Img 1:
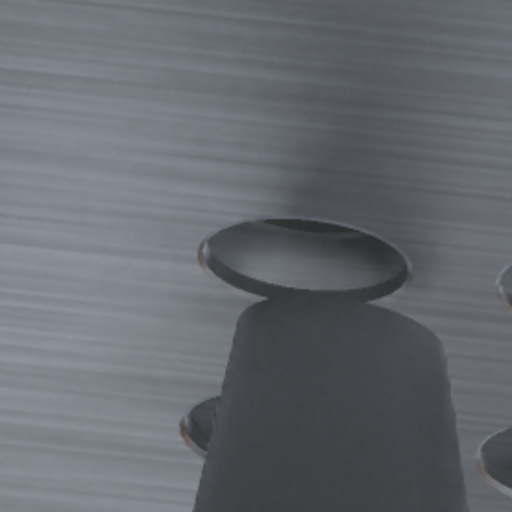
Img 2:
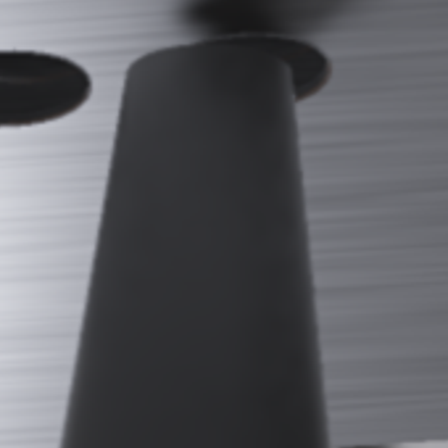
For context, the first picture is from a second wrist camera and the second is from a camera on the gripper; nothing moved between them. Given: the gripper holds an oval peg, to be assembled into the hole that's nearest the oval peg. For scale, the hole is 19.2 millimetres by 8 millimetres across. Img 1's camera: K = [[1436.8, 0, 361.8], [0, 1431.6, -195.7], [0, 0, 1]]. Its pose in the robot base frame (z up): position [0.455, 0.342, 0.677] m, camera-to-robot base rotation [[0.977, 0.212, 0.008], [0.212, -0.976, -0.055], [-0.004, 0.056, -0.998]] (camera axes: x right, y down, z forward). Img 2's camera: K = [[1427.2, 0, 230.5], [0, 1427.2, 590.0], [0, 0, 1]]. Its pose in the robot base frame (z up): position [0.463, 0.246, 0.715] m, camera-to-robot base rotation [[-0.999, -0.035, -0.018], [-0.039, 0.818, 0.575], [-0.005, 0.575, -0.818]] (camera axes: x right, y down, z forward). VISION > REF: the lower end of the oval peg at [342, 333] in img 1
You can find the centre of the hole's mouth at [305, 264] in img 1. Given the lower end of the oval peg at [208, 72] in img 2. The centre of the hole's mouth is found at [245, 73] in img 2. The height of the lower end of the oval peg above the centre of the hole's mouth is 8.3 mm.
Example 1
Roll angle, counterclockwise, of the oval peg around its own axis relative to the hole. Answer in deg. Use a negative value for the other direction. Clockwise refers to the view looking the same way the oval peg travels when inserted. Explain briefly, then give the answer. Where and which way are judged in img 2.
Across its tip, its midline runs from [139, 72] to [278, 72]
Matched to the hole, that would run from [139, 77] to [278, 67]
So it's rolled about 4° clockwise
Answer: -4

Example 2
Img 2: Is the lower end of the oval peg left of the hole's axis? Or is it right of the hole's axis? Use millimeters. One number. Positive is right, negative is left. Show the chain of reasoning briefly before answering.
Tip at [208, 72], hole at [245, 73]
Gap along the axis ≈ 8.3 mm
Pushed straight in, it lands at [210, 52]
Its miss has a component of 35.0 px left
Scale that way ≈ 8.72 px/mm
Offset = 35.0 / 8.72 = 4.0 mm
Answer: -4.0

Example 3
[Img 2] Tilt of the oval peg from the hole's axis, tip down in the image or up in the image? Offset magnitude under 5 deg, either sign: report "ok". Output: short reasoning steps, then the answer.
Tip at [208, 72]
50 mm back along its center line: [201, 273]
If it were straight, that would be at [197, 244]
The difference has a component of 29.5 px down in the image
At about 11.71 px/mm, that's 29.5 / 11.71 = 2.5 mm
Its tail end leans asin(2.5 / 50) = 3° that way, so its tip points up in the image
Answer: ok

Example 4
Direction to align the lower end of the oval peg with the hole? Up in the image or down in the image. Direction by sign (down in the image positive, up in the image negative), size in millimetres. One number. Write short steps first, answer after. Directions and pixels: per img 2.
Tip at [208, 72], hole at [245, 73]
Gap along the axis ≈ 8.3 mm
Pushed straight in, it lands at [210, 52]
Its miss has a component of 21.1 px up in the image
Scale that way ≈ 8.99 px/mm
Offset = 21.1 / 8.99 = 2.3 mm
Answer: 2.3

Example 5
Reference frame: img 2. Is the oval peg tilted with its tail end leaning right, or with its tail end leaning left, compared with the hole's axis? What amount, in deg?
0 deg
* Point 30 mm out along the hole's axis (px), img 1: [287, 420]
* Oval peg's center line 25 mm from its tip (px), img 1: [337, 467]
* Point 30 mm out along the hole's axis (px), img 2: [246, 158]
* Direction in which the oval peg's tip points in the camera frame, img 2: [0.00, -0.62, 0.79]
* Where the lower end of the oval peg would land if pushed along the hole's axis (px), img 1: [343, 295]
